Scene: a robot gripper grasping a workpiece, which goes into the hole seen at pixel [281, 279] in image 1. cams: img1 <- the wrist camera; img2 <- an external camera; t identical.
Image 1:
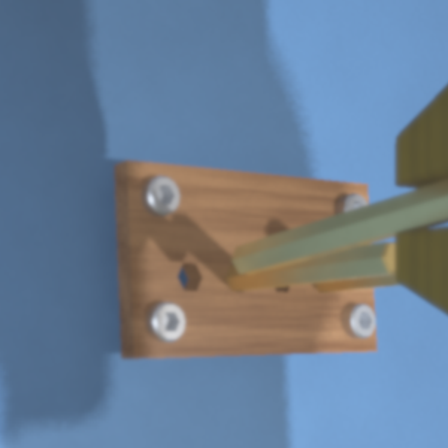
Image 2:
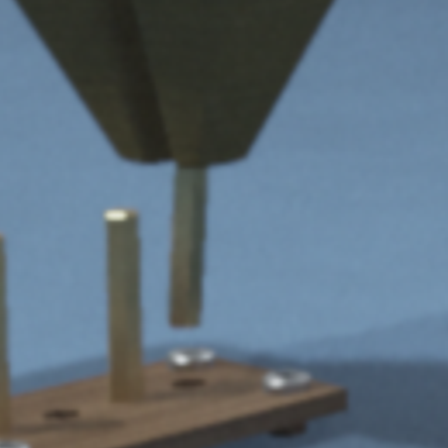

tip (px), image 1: (242, 261)
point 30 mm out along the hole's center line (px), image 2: (54, 180)
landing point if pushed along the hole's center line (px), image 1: (198, 268)

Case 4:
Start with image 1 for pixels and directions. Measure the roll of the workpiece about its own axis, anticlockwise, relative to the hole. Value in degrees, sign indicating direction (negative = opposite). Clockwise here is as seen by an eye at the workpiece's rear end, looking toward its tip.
0
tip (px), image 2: (184, 325)

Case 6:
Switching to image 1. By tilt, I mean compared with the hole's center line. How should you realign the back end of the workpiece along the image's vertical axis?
Tilt it down

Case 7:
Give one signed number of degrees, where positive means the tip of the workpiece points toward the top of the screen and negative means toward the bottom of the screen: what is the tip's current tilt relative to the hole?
-6
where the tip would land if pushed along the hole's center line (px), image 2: (185, 387)
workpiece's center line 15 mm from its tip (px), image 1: (340, 232)
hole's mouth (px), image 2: (61, 414)
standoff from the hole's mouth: 8 mm

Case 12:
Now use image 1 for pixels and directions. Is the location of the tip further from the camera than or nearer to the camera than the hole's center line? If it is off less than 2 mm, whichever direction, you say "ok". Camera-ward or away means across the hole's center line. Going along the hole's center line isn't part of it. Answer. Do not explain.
nearer

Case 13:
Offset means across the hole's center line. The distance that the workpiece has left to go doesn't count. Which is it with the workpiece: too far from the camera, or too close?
Too close to the camera, 18 mm.
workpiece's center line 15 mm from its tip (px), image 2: (189, 214)

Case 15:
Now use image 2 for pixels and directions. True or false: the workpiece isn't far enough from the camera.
False
